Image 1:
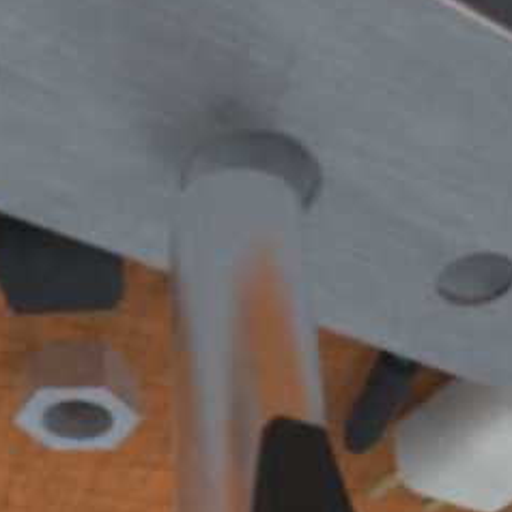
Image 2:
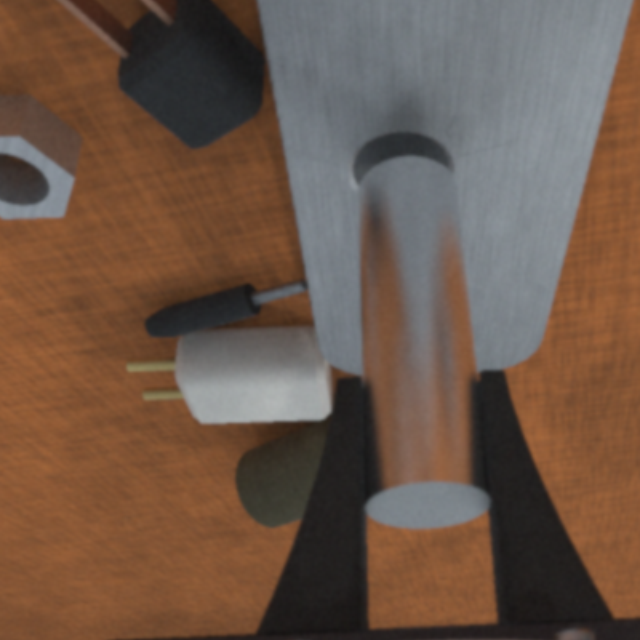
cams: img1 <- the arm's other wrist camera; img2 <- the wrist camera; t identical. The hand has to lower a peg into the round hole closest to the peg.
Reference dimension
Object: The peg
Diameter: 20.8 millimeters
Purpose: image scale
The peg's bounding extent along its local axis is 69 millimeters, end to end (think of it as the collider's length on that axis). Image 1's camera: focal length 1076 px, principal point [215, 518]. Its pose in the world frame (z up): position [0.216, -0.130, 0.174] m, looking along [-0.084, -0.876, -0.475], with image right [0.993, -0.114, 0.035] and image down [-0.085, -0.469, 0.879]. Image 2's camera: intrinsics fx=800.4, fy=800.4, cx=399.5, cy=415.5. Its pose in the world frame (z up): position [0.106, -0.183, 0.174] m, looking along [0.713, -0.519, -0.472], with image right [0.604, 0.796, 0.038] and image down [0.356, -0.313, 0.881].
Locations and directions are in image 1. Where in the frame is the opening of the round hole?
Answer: [250, 186]
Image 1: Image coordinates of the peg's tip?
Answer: [235, 219]
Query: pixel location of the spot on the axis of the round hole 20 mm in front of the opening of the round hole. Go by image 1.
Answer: [257, 282]
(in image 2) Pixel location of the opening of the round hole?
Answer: [401, 172]
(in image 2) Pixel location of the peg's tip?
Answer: [407, 194]
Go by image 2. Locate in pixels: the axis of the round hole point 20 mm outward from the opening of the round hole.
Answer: [404, 244]
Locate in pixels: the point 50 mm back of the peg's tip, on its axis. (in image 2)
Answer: [421, 404]
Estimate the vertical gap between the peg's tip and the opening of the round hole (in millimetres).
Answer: 10.0 mm
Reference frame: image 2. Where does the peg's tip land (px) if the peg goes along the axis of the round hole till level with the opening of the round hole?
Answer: [405, 159]
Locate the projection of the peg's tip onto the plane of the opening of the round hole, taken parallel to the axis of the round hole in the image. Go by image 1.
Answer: [233, 173]
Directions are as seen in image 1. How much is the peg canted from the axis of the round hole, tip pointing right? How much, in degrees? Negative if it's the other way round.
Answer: -0.1
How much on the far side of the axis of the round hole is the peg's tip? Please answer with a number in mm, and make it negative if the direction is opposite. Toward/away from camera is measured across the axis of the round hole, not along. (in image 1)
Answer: -3.1
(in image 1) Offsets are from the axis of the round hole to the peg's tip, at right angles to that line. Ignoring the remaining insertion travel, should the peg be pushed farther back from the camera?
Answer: Yes.
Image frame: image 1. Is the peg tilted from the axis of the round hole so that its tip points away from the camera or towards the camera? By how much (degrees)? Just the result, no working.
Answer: Away, 0.3°
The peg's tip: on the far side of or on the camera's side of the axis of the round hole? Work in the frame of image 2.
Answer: Camera's side
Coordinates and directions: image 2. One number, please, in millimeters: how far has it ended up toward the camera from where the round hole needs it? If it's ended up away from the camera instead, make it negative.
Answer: +3.9 mm
